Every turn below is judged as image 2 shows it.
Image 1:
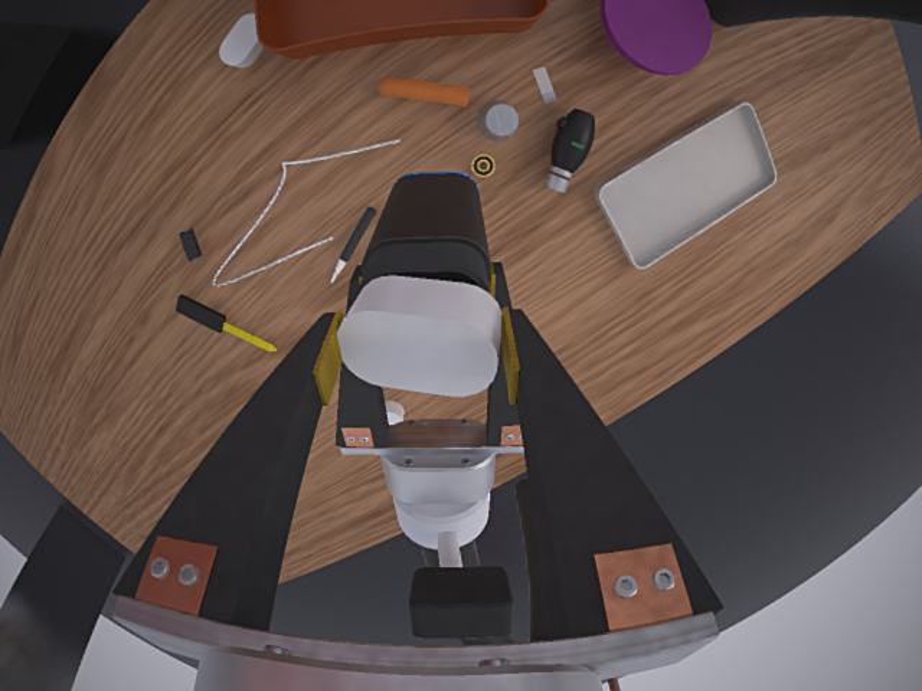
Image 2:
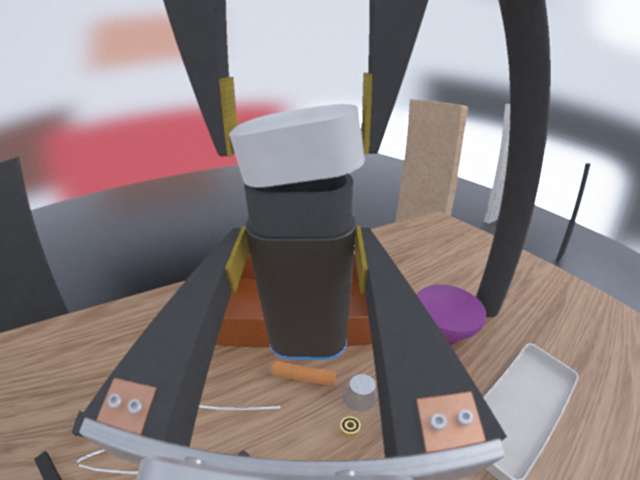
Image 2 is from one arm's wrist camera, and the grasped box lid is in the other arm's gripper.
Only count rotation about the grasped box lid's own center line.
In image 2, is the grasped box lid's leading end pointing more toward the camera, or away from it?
Away
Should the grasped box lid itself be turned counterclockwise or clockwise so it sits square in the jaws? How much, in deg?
Counterclockwise, 3°
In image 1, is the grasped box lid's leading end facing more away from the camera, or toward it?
Away
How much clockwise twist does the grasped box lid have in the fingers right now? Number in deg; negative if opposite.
+3
